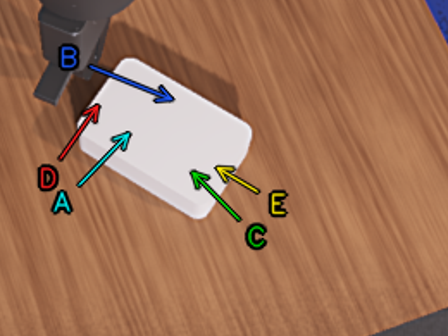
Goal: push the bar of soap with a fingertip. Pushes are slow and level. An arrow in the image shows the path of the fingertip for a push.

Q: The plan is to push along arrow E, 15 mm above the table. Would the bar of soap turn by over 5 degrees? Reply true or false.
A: false
